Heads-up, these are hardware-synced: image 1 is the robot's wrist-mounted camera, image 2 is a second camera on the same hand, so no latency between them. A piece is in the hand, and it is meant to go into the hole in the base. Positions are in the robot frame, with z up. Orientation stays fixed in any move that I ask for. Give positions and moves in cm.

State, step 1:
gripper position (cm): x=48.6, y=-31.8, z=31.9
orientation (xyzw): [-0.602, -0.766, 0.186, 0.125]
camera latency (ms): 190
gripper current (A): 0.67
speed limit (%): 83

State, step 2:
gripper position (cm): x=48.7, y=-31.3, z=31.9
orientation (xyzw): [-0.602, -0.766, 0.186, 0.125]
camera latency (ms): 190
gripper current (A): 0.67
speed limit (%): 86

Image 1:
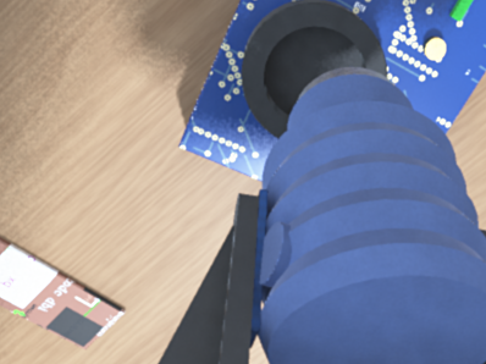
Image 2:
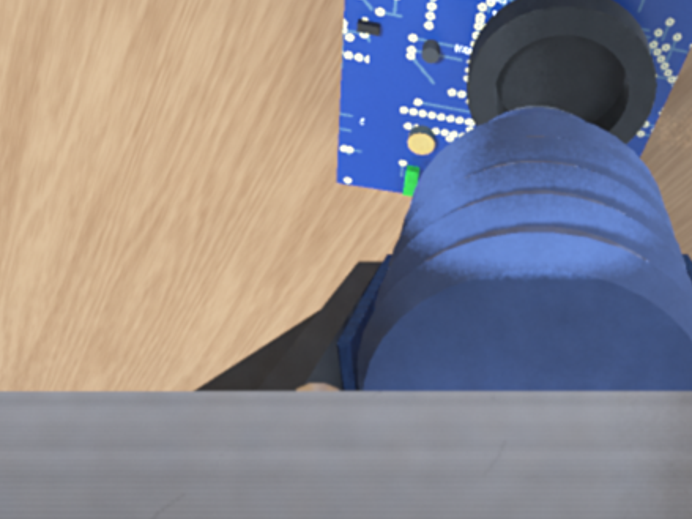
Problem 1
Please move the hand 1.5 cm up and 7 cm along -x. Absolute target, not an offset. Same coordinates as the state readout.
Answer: x=41.7, y=-31.3, z=33.4
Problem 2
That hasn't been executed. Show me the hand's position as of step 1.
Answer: x=48.6, y=-31.8, z=31.9
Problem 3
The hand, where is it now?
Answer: x=48.7, y=-31.3, z=31.9
